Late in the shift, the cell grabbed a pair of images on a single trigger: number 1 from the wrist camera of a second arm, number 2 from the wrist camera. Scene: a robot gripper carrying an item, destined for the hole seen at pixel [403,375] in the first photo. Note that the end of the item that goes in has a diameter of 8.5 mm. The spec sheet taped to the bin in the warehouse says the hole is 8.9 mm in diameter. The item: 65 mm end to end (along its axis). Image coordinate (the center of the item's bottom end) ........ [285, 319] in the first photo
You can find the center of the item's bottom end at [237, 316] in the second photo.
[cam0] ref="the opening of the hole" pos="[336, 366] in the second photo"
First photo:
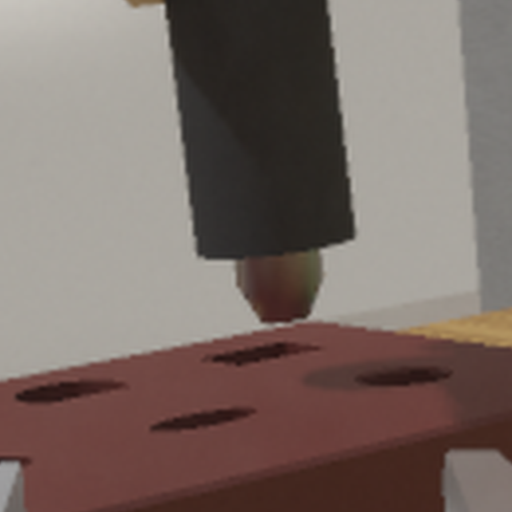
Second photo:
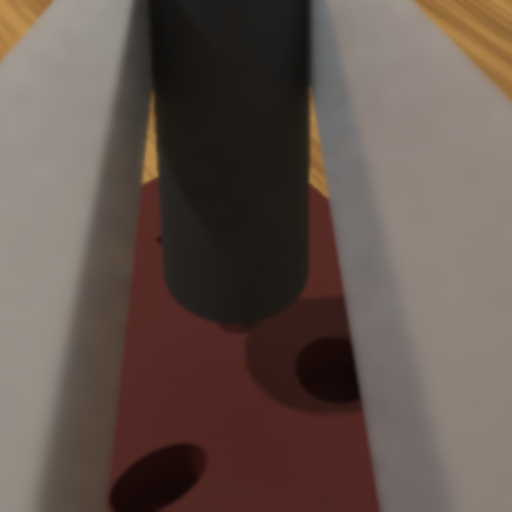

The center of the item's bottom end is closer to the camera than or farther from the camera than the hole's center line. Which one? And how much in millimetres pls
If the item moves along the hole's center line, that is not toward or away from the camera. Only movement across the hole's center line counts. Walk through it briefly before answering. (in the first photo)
The first photo: bottom at [285, 319], hole at [403, 375]
The second photo: bottom at [237, 316], hole at [336, 366]
Let g be the gap along the axis, d the offset away from the first photo's camera, and s the offset to the right in the first photo
s ≈ -11.0 mm
In the first photo it looks 6.2 mm out along the axis: 0.98 g + 0.18 d = 6.2
In the second photo it looks 3.7 mm out along the axis: 0.66 g + 0.74 d + 0.09 s = 3.7
Solving: g = 6.2 mm, d = 0.8 mm
So: farther, 0.8 mm
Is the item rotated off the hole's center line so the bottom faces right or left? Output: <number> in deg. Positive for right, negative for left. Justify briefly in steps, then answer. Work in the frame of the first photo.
Bottom at [285, 319]
20 mm back along its center line: [260, 114]
If it were straight, that would be at [268, 114]
The difference has a component of 8.8 px left
At about 10.38 px/mm, that's 8.8 / 10.38 = 0.8 mm
Its top leans asin(0.8 / 20) = 2° that way, so its bottom points right
So: +2
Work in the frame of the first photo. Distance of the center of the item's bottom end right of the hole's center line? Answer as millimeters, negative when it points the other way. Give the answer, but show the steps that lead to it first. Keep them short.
Bottom at [285, 319], hole at [403, 375]
Gap along the axis ≈ 6.3 mm
Pushed straight in, it lands at [290, 382]
Its miss has a component of 113.3 px left
Scale that way ≈ 10.33 px/mm
Offset = 113.3 / 10.33 = 11.0 mm
So: -11.0
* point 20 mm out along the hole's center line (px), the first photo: [387, 170]
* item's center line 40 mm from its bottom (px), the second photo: [229, 8]
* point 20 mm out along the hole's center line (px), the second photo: [346, 226]
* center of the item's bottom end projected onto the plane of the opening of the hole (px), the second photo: [236, 358]
